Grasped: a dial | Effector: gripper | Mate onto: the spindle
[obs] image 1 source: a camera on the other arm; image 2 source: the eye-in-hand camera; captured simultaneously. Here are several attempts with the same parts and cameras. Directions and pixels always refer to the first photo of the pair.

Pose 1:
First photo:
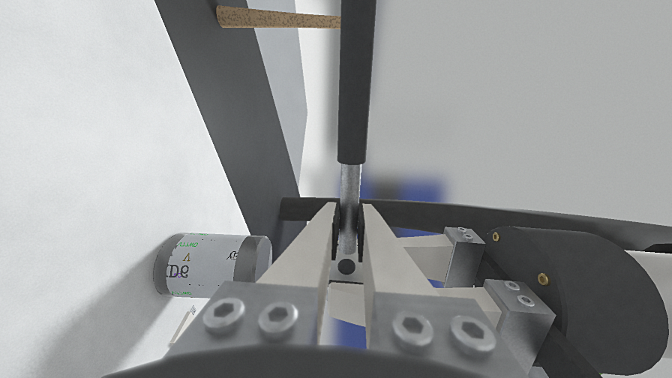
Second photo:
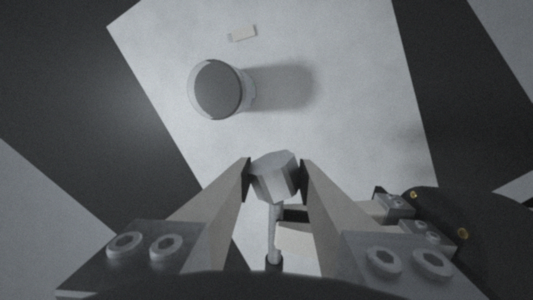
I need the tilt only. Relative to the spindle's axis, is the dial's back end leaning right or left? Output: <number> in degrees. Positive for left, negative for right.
-1.2
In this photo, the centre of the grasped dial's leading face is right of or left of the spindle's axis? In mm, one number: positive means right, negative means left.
0.0
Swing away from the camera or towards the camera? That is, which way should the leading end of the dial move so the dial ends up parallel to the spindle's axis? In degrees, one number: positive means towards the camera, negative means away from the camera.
-21.1
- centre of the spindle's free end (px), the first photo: x=347, y=249

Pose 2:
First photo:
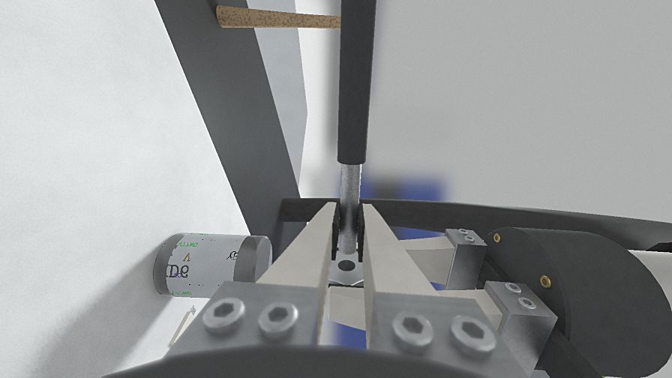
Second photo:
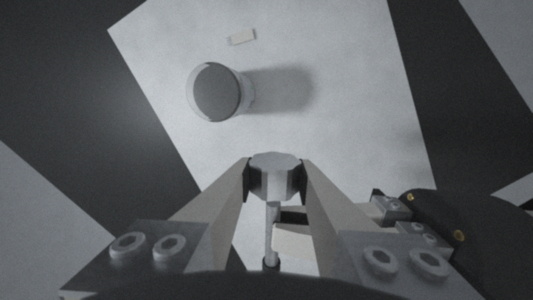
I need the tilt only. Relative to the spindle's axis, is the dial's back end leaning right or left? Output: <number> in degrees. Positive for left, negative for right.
-0.8
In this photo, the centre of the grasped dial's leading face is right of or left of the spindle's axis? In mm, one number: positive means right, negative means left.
0.0
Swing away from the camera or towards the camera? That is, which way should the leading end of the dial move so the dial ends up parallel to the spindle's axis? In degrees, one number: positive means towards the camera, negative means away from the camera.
0.2
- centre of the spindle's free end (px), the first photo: x=347, y=249

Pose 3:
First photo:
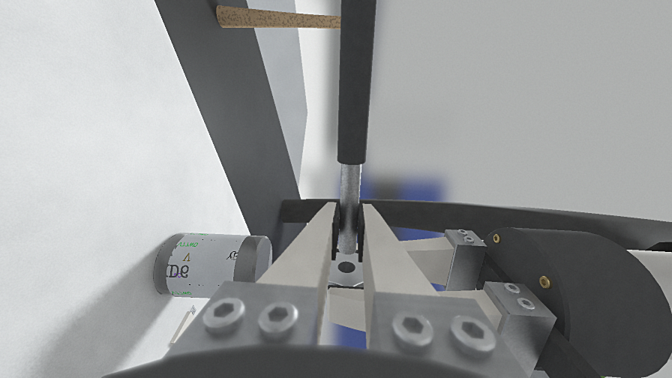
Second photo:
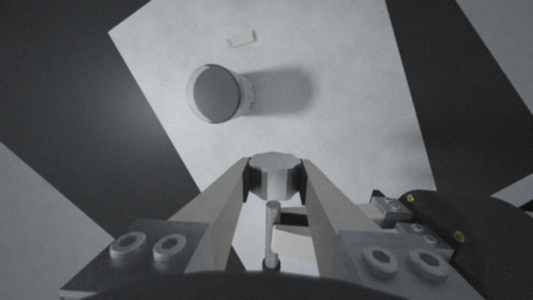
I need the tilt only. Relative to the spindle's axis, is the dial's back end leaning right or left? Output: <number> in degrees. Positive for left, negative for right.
0.0
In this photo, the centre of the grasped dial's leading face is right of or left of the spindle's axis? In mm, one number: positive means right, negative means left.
0.0
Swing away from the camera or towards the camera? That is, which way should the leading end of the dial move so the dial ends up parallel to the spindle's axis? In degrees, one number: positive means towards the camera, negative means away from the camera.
0.0
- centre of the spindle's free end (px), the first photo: x=347, y=249

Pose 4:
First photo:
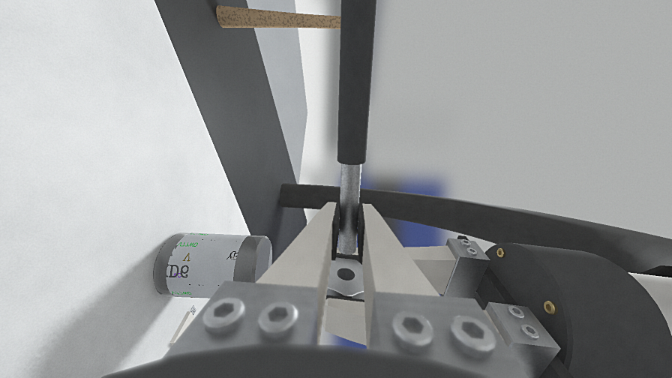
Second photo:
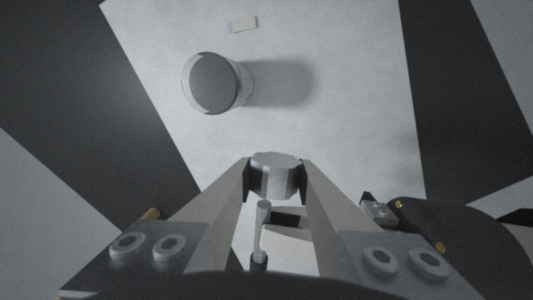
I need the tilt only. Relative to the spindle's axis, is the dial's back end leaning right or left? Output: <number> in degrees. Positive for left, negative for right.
6.1
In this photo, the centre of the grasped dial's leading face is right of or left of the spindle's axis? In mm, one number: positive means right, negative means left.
-0.2
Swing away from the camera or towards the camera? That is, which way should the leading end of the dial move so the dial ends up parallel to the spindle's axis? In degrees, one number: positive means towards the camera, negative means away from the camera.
0.5
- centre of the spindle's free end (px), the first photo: x=347, y=249

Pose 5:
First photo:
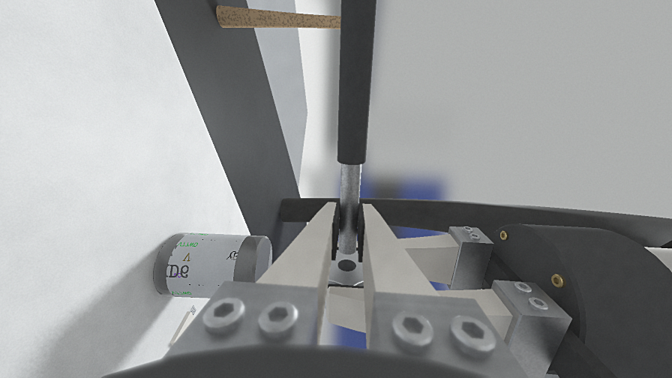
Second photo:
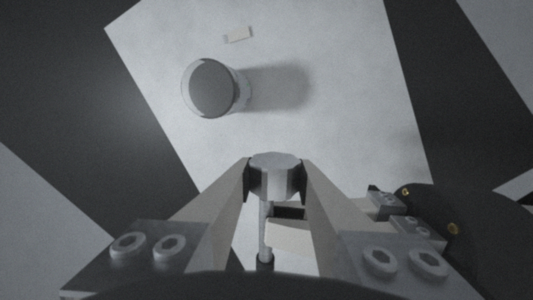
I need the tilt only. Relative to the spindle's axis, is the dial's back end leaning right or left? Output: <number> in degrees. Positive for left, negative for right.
0.0
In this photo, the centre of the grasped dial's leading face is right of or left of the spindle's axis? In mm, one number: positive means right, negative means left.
0.1
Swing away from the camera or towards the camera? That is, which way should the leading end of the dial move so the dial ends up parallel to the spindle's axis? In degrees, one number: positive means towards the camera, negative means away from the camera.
0.0
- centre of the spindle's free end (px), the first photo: x=347, y=249

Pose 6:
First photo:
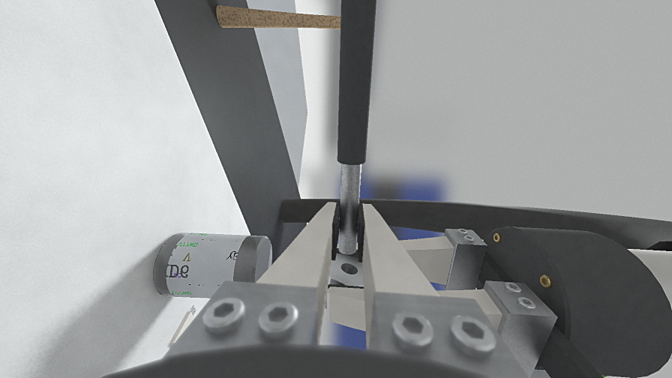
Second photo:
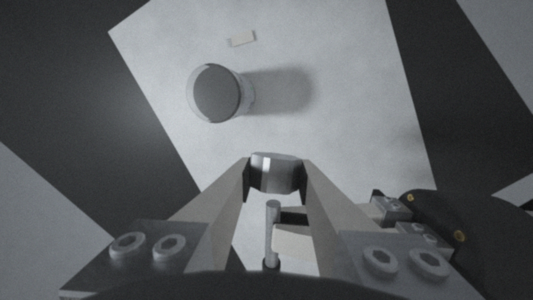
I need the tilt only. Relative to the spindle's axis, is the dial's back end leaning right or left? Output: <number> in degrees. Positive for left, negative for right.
12.1
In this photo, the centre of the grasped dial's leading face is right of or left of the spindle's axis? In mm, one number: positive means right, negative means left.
1.5
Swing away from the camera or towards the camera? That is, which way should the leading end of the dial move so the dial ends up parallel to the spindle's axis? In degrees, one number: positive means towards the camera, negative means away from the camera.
4.8
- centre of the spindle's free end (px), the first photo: x=347, y=249
